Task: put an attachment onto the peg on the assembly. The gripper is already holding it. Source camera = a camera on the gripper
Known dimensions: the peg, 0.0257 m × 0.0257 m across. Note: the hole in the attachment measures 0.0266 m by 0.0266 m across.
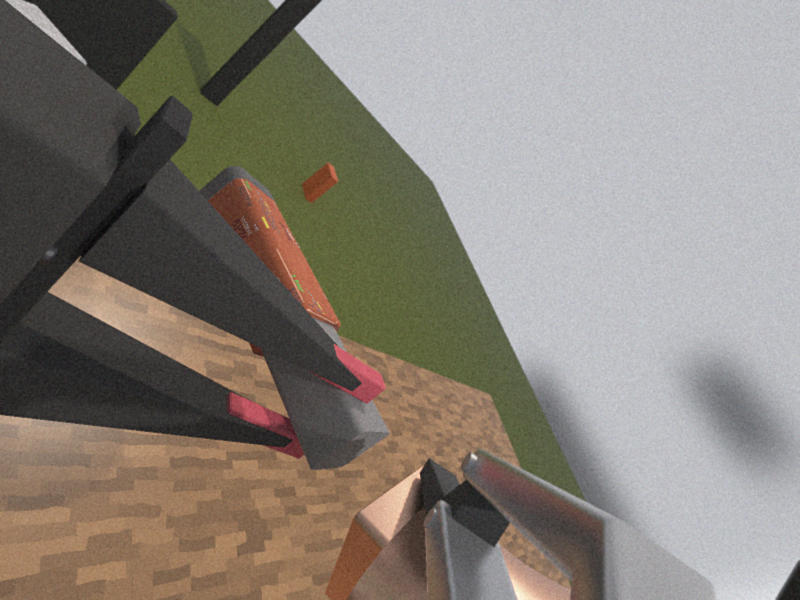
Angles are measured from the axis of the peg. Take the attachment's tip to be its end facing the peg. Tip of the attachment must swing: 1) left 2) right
2
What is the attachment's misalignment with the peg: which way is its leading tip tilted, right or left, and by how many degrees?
Left, 19 degrees
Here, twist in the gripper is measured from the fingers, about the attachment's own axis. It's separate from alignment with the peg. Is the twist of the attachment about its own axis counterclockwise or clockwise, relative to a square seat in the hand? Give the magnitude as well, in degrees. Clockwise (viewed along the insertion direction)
Counterclockwise, 29°
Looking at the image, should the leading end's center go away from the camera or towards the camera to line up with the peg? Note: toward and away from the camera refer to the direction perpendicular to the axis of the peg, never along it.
Away
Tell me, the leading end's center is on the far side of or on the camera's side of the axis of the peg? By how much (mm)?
Camera's side, 7 mm
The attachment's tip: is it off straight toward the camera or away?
Away, by 12°.
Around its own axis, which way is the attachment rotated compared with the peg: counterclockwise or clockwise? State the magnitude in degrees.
Counterclockwise, 29°
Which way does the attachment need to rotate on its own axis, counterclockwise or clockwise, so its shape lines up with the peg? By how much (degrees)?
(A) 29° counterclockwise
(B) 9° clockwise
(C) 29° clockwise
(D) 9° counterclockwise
C
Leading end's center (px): (378, 525)
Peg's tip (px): (352, 450)
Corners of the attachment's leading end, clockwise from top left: (354, 514), (427, 461), (395, 533), (322, 596)
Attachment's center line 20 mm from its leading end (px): (423, 572)
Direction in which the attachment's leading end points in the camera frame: [-0.73, -0.46, 0.51]
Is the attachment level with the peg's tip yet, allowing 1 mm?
No
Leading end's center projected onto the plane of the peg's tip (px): (343, 450)
